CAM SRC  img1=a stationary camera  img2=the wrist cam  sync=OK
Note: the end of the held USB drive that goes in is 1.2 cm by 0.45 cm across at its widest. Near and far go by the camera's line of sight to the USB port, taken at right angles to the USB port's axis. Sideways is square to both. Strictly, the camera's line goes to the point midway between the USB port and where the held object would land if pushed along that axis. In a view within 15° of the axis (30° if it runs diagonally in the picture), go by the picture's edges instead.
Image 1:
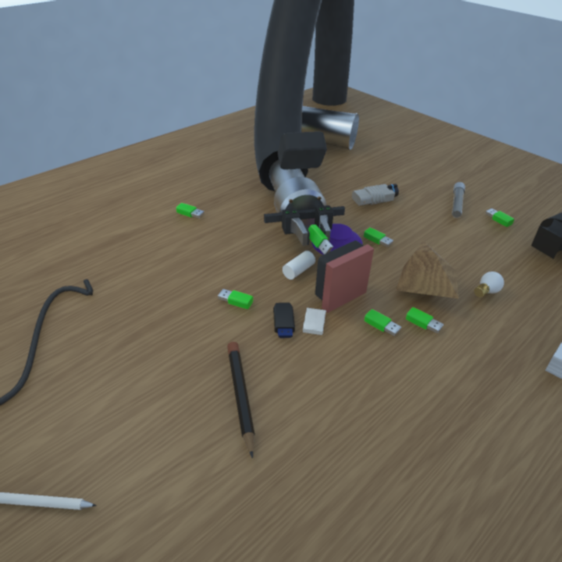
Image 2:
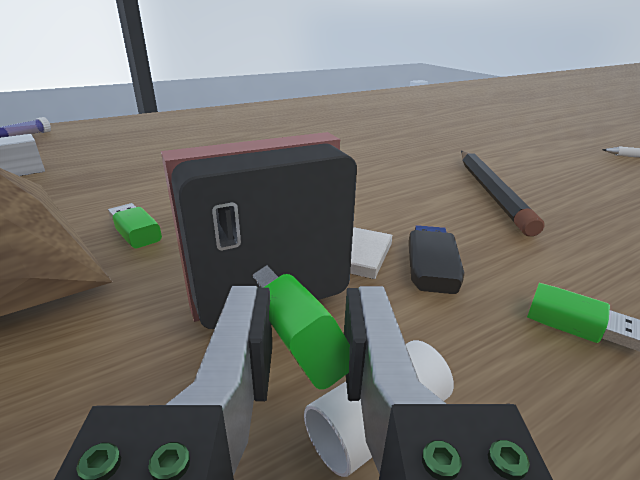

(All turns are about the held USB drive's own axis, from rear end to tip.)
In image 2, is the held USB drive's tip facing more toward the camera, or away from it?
away
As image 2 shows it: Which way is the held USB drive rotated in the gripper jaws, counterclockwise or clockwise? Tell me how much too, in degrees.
29 deg counterclockwise
